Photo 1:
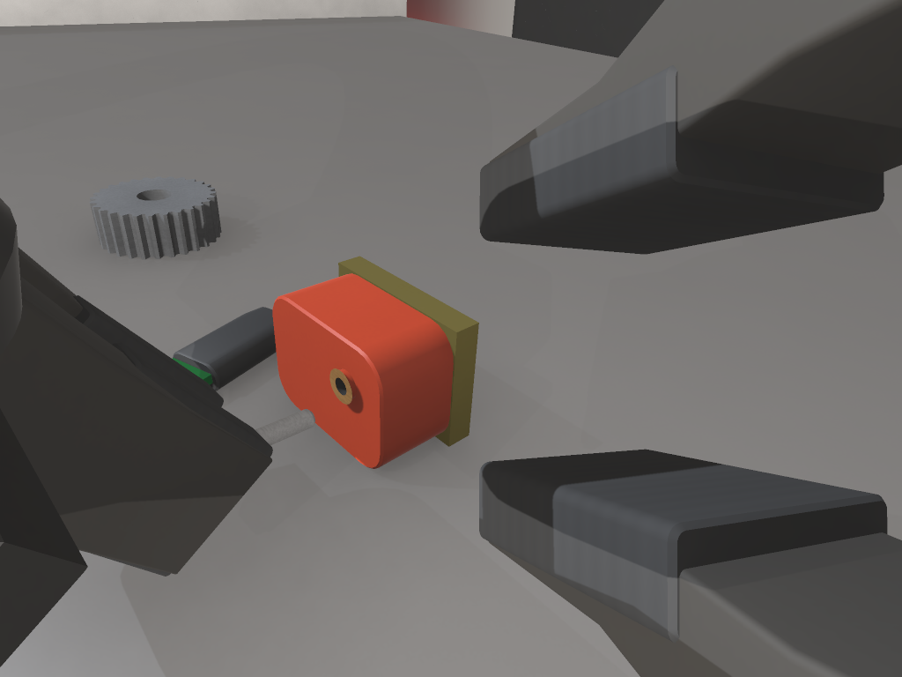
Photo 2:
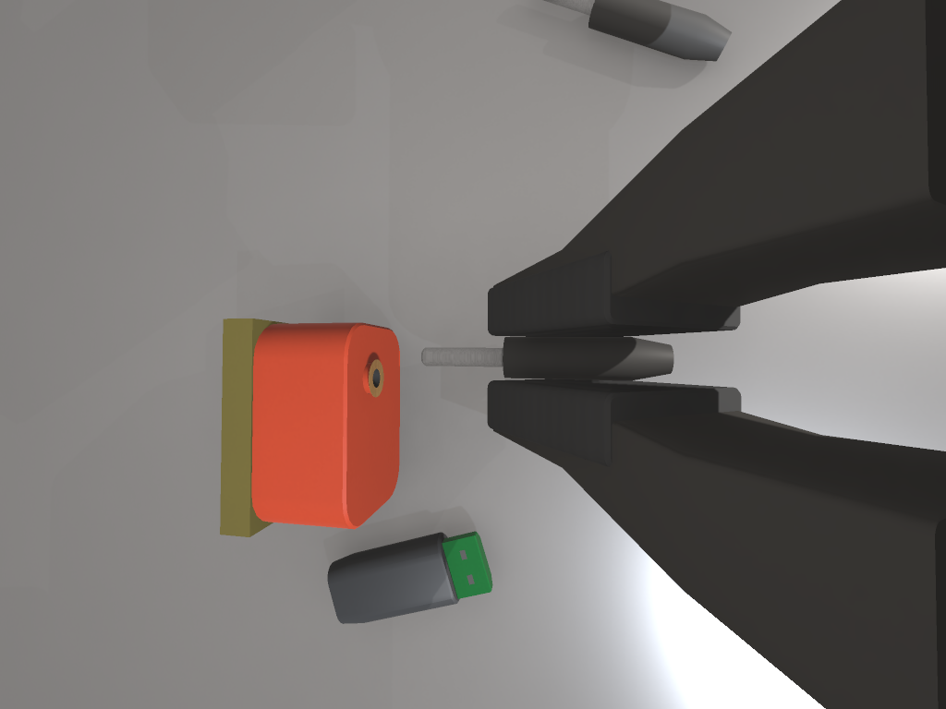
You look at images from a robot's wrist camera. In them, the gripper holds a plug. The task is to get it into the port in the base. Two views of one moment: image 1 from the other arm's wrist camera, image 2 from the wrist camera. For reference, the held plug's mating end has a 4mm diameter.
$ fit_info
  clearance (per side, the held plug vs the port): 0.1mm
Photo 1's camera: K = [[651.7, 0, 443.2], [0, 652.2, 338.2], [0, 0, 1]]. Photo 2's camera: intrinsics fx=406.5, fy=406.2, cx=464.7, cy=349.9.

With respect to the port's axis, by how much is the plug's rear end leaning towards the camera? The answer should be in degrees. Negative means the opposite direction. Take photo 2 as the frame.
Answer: 2
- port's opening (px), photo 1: (341, 386)
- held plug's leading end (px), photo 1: (311, 417)
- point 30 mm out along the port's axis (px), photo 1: (211, 444)
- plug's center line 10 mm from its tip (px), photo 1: (267, 435)
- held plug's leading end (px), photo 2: (423, 356)
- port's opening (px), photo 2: (376, 378)
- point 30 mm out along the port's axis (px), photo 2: (511, 380)
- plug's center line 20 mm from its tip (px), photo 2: (514, 357)
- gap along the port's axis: 0.011 m
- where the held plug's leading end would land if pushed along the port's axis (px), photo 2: (376, 356)
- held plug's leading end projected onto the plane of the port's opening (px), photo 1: (354, 397)

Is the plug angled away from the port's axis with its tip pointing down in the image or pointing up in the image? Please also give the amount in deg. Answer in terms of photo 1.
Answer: 2 degrees down
